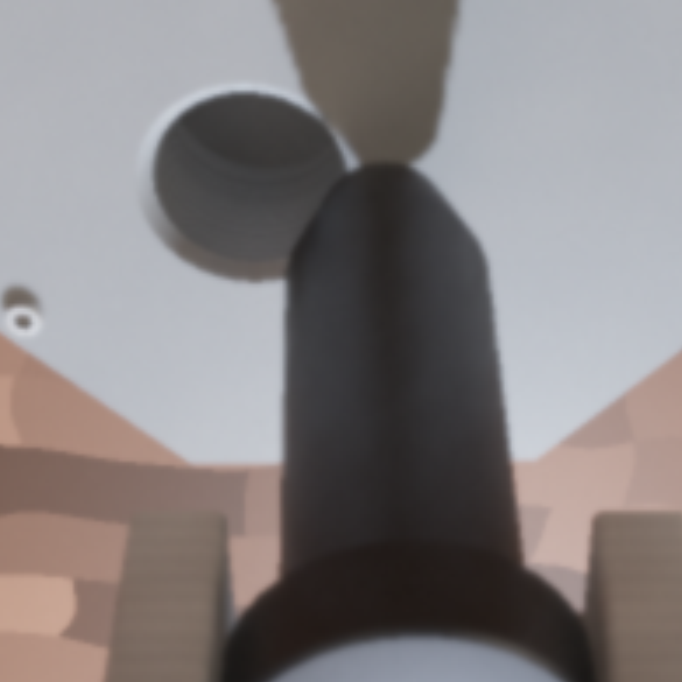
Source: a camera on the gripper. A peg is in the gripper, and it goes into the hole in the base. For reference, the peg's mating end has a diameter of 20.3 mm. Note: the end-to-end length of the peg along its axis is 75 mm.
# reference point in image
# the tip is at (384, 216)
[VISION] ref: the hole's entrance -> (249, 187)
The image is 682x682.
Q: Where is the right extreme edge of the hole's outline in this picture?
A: (348, 195)
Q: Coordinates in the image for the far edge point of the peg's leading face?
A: (379, 268)
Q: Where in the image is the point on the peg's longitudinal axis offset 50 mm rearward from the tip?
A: (400, 540)
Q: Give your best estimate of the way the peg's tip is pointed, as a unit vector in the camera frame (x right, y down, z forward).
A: [-0.04, -0.69, 0.72]
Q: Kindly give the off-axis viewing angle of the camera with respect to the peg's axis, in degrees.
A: 32.4°
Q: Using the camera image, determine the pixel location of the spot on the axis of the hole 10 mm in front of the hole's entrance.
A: (243, 240)
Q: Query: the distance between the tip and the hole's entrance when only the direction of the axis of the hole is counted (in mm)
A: 5.3 mm
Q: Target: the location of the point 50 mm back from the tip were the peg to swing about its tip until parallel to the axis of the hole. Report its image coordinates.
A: (378, 543)
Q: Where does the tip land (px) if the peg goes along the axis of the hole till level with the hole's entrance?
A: (384, 189)
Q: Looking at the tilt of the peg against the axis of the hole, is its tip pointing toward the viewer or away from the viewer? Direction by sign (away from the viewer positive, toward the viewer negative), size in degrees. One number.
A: 0.4
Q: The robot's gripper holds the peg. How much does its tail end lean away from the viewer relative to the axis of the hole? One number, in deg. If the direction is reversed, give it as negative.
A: -0.4
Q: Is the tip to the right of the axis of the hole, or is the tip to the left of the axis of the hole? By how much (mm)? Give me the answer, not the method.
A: Right, 14.2 mm
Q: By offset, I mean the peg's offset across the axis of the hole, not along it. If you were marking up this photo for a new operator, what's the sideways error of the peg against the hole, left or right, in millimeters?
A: Right, 14.2 mm
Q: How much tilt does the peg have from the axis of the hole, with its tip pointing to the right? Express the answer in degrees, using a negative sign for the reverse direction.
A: -2.1
